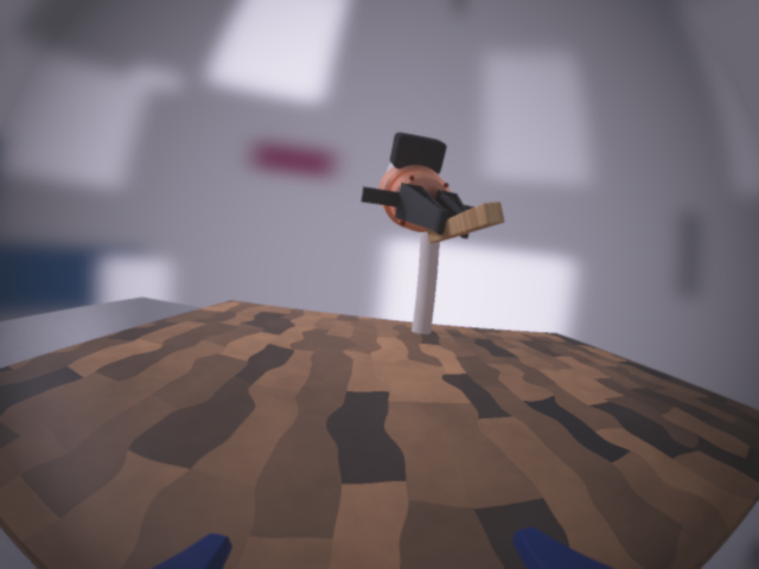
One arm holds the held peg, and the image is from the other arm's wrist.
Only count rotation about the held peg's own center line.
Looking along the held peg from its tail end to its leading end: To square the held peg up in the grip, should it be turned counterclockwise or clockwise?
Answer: counterclockwise
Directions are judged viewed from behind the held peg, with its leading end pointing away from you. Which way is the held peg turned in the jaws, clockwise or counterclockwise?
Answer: clockwise
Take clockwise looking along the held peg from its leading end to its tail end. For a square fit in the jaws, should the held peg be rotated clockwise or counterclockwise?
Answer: clockwise
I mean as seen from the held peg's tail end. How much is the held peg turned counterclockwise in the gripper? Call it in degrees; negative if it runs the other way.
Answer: -16
